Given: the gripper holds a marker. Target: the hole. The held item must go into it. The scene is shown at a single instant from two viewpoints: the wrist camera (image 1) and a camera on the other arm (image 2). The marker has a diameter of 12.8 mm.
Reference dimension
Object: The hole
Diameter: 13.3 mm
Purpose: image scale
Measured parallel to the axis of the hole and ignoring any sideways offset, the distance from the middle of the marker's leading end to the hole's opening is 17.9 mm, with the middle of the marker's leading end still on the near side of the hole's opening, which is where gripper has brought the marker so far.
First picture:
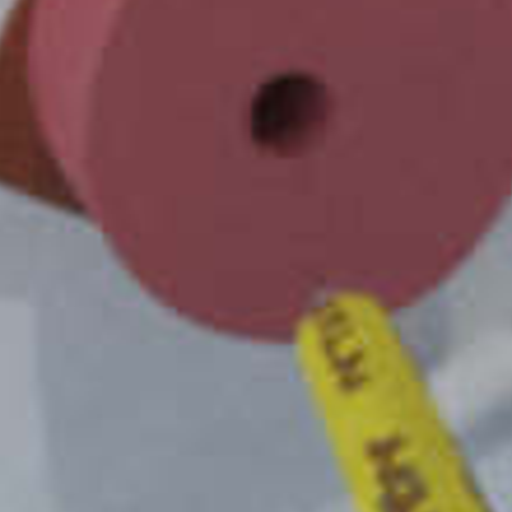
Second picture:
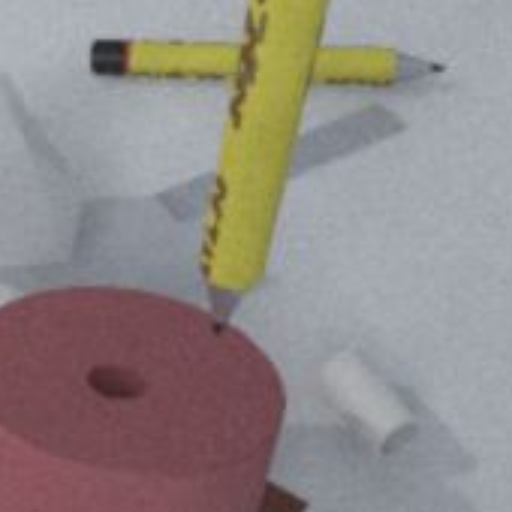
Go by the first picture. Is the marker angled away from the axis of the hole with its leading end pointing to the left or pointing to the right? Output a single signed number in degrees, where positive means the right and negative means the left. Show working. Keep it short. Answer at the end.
Leading end at [320, 285]
50 mm back along its center line: [403, 469]
If it were straight, that would be at [478, 464]
The difference has a component of 72.5 px to the left
At about 8.22 px/mm, that's 72.5 / 8.22 = 8.8 mm
Its rear end leans asin(8.8 / 50) = 10° that way, so its leading end points to the right
So: 10
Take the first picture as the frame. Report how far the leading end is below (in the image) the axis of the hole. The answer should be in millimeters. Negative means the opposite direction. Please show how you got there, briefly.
Leading end at [320, 285], hole at [290, 115]
Gap along the axis ≈ 17.9 mm
Pushed straight in, it lands at [278, 237]
Its miss has a component of 122.6 px toward the bottom of the picture
Scale that way ≈ 6.45 px/mm
Offset = 122.6 / 6.45 = 19.0 mm
So: 19.0
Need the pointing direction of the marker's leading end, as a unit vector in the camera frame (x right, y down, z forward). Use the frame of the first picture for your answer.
[0.04, -0.31, 0.95]
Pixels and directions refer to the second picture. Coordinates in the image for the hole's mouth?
[117, 381]
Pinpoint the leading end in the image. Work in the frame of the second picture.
[216, 333]
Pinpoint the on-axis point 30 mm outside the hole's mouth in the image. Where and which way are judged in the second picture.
[136, 262]
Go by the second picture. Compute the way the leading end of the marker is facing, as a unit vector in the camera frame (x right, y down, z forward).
[-0.10, 0.71, 0.69]
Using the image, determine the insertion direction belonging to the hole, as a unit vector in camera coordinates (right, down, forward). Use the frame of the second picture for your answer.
[-0.13, 0.82, 0.56]
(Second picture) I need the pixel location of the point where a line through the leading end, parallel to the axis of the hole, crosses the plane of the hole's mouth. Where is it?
[201, 402]
